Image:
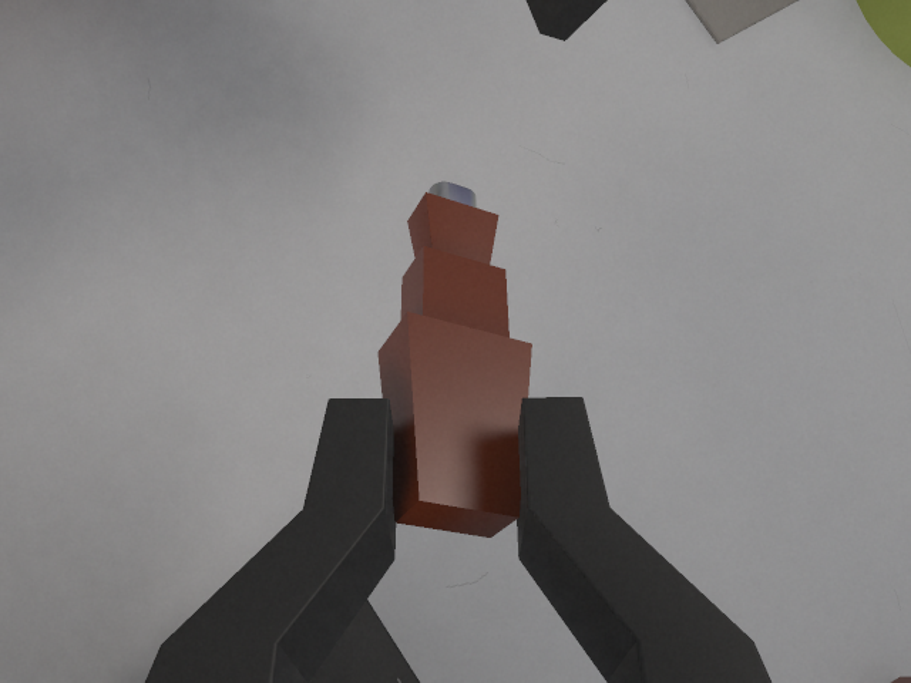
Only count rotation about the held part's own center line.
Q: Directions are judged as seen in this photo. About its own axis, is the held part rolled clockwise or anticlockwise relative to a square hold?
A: Clockwise
